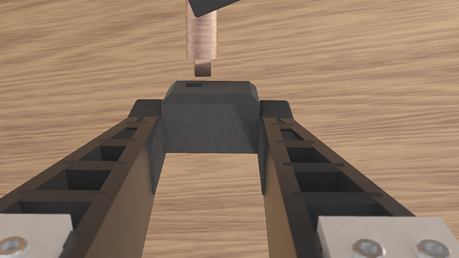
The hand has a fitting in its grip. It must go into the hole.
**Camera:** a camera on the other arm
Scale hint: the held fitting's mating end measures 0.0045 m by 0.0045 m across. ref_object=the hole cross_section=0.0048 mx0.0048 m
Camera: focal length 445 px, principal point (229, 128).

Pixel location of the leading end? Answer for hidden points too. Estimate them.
(202, 75)

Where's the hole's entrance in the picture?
(193, 84)

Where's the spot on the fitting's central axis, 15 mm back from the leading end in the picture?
(202, 20)

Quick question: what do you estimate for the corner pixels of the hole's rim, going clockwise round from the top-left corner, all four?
(185, 82), (202, 83), (201, 87), (184, 86)

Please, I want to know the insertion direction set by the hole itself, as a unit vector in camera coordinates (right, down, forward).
[-0.01, 0.94, 0.33]

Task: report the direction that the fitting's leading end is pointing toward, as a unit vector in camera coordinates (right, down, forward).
[-0.02, 0.94, 0.34]

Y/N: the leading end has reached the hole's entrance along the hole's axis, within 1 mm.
No

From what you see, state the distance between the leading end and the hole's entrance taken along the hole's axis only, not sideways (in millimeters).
3 mm

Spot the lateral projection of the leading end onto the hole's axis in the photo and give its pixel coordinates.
(193, 75)

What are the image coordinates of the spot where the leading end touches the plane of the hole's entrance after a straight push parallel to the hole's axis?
(202, 84)

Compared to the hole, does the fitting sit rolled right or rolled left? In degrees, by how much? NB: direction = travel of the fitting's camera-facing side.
Unclear from this view: somewhere between 4 degrees left and 26 degrees right. A closer look or another angle would help.

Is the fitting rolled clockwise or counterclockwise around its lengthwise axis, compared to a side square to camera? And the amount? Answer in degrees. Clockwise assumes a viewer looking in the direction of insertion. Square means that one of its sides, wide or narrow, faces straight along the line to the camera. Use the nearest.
Unclear from this view: probably between 0 degrees and 30 degrees counterclockwise. A closer look or another angle would help.

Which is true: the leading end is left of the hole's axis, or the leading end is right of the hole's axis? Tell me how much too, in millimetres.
Right, 3 mm

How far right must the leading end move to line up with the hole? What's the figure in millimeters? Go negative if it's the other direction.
-3

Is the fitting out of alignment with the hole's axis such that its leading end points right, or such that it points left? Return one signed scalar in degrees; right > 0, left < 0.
0
